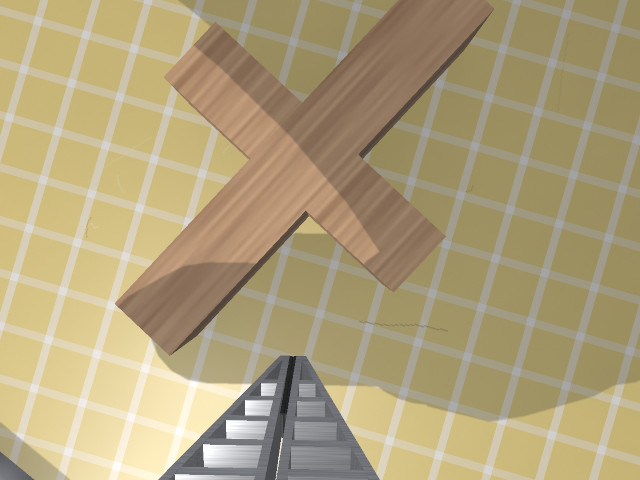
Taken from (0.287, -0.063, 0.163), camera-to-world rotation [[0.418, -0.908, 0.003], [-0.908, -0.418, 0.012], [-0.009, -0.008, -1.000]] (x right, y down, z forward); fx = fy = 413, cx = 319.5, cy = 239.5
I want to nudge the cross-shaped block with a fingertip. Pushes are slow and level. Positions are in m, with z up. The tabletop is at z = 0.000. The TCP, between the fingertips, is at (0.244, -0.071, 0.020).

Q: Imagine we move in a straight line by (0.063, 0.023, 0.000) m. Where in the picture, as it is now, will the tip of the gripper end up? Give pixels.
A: (309, 173)

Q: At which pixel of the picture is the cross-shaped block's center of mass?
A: (306, 164)

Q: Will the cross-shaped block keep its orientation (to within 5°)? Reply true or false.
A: true

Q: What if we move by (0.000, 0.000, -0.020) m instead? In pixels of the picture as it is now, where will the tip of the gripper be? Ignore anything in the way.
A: (296, 350)
